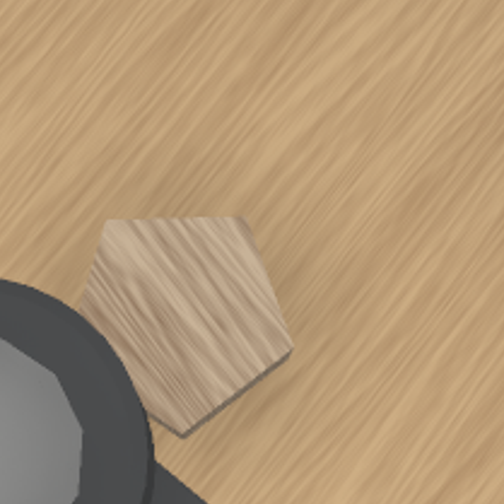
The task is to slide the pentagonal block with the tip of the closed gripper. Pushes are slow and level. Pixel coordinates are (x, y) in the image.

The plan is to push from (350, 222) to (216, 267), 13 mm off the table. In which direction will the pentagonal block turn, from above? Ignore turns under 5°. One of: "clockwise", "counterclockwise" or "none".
counterclockwise
